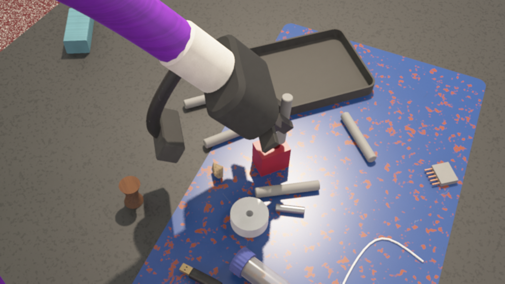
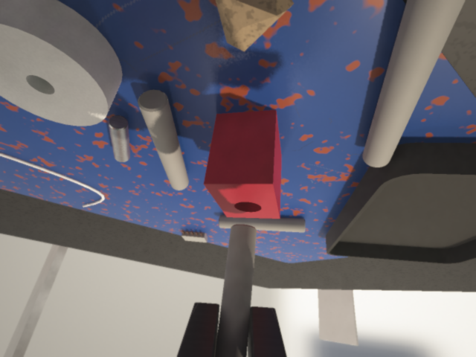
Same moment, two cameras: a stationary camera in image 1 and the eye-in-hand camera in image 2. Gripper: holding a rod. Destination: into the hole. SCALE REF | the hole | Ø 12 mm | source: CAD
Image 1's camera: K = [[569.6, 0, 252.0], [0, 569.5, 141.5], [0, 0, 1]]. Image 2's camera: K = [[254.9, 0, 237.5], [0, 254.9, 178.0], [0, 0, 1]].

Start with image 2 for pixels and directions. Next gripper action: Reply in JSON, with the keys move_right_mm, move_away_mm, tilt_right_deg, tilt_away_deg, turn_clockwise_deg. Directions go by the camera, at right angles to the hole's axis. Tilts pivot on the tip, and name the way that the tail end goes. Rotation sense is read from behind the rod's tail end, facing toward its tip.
{"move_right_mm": 0.9, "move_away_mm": -5.2, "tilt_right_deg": 0, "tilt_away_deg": -2, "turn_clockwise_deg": 0}
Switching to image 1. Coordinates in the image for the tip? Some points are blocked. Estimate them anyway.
[280, 140]
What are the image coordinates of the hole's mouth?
[275, 144]
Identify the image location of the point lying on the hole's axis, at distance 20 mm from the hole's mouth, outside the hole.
[276, 133]
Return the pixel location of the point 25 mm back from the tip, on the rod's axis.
[282, 126]
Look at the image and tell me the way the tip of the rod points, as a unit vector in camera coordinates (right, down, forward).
[-0.06, 0.61, 0.79]
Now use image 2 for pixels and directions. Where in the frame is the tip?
[243, 227]
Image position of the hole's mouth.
[247, 207]
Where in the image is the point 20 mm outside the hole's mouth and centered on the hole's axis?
[243, 253]
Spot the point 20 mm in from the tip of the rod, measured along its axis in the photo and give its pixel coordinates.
[239, 275]
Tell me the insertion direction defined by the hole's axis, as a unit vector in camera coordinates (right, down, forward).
[0.10, -0.88, 0.46]
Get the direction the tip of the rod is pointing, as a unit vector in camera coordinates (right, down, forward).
[0.11, -0.90, 0.42]
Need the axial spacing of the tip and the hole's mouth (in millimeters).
7.6 mm
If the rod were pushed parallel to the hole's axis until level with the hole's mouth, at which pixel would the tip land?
[245, 211]
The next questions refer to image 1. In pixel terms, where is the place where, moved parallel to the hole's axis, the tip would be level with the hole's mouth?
[279, 144]
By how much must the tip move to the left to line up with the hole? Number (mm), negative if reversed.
5.2
